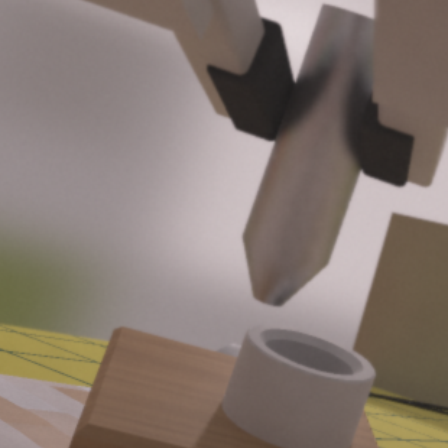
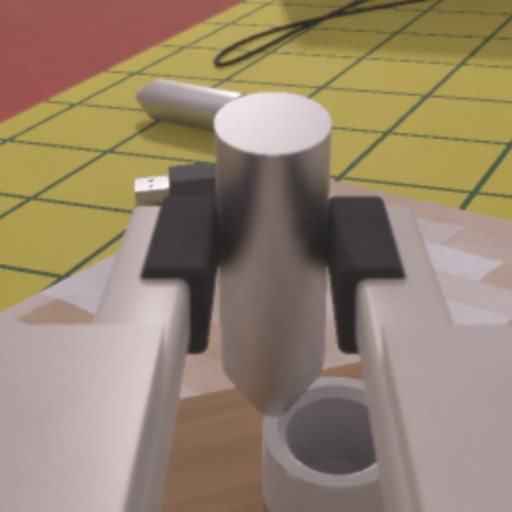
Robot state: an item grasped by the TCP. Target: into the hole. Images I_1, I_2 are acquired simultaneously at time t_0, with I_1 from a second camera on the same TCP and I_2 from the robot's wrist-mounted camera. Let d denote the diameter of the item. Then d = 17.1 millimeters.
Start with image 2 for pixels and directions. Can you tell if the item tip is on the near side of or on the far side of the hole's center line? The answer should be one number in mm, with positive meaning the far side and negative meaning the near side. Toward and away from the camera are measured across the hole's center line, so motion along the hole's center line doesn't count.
-0.9
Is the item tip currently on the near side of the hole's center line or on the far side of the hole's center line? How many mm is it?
Near side, 0.9 mm
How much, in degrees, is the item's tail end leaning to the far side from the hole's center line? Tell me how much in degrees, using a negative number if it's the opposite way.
0
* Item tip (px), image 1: (267, 300)
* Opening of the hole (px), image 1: (311, 351)
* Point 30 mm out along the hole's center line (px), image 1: (364, 200)
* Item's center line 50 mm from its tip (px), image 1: (355, 49)
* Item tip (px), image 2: (272, 404)
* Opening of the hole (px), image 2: (336, 428)
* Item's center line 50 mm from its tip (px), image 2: (272, 155)
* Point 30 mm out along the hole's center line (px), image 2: (341, 291)
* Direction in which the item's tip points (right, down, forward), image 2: [0.00, 0.88, 0.48]
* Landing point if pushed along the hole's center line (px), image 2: (272, 430)
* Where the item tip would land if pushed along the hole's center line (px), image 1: (257, 331)
